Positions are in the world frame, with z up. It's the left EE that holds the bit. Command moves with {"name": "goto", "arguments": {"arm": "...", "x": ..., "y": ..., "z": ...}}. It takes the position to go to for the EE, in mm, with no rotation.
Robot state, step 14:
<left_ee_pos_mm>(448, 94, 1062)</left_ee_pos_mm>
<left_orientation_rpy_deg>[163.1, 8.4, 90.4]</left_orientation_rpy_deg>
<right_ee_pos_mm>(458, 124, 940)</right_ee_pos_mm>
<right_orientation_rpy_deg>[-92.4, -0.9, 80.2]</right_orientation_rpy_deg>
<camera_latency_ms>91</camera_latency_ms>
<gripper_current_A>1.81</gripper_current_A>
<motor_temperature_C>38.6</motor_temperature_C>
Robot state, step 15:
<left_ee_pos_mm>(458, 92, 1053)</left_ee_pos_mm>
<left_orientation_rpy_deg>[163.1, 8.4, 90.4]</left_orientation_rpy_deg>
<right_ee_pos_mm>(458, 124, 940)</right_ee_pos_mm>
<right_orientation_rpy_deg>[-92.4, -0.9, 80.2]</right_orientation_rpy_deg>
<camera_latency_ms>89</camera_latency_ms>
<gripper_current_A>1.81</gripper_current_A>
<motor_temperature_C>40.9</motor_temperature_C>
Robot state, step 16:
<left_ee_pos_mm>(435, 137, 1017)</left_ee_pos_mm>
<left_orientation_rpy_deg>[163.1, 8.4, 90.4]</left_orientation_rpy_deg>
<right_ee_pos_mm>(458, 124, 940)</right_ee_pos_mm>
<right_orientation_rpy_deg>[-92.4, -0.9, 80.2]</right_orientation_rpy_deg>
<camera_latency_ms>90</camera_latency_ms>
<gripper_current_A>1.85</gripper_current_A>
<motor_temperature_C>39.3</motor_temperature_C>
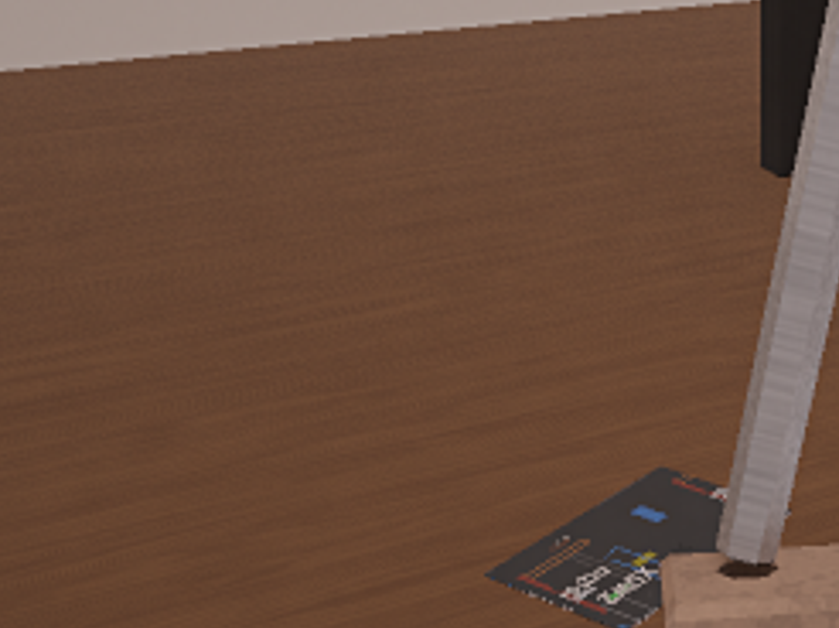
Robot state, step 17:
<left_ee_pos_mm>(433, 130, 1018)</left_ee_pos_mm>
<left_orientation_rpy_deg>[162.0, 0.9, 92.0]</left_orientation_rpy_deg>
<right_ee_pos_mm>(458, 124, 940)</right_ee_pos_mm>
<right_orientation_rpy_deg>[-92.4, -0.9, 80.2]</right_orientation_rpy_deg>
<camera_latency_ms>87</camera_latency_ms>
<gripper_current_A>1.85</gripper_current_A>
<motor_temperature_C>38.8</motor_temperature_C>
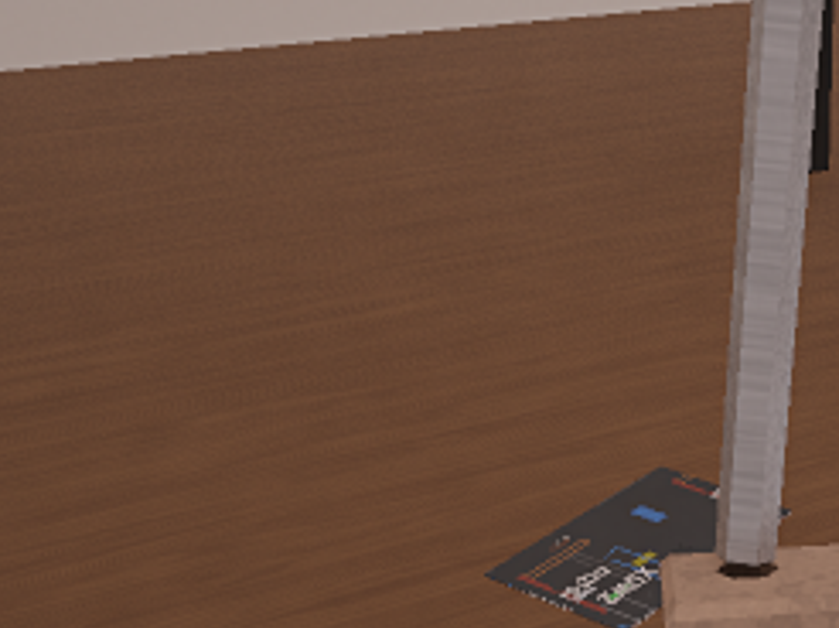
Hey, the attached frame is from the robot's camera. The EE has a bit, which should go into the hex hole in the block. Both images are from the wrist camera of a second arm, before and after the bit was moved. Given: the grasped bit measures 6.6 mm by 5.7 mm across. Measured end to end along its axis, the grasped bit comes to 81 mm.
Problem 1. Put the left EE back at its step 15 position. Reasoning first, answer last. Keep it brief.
Now at (433, 130, 1018)
Move by (25, -38, 35)
x: 433 + 25 = 458
y: 130 - 38 = 92
z: 1018 + 35 = 1053
Answer: {"name": "goto", "arguments": {"arm": "left", "x": 458, "y": 92, "z": 1053}}
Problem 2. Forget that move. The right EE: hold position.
{"name": "goto", "arguments": {"arm": "right", "x": 458, "y": 124, "z": 940}}
